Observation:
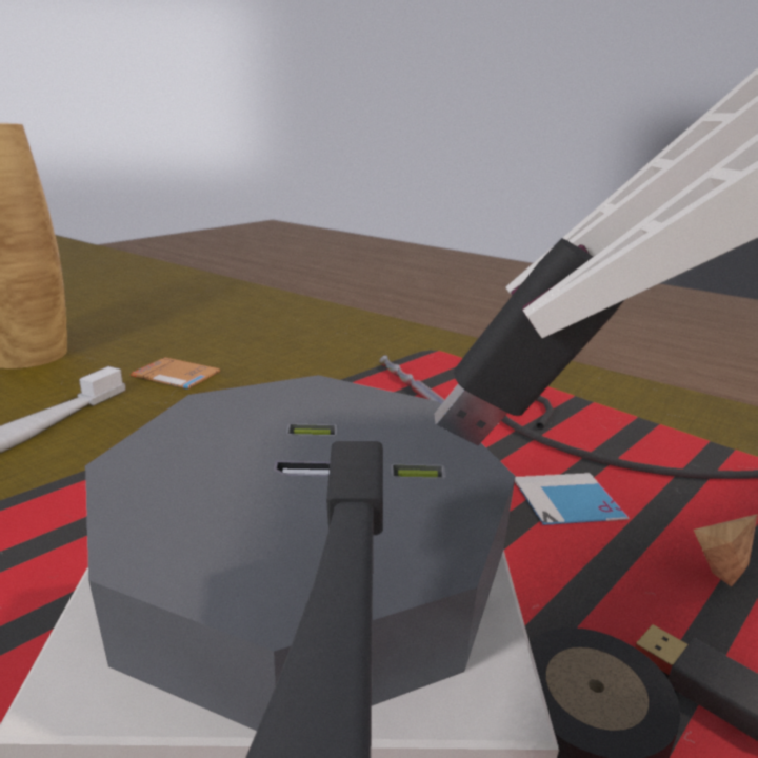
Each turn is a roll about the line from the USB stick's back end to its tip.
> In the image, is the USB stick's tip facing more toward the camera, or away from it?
Away
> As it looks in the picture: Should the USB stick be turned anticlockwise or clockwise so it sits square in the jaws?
Clockwise
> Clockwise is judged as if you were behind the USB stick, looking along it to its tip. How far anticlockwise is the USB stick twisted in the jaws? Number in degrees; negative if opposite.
4
